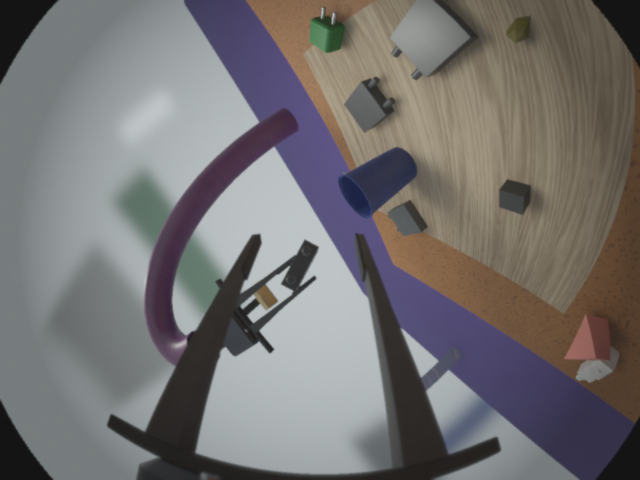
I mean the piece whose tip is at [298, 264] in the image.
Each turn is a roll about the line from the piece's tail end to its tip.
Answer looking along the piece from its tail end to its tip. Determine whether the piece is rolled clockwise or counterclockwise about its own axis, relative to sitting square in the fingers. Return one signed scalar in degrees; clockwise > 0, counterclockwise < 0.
24
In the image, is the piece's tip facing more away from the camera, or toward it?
Toward
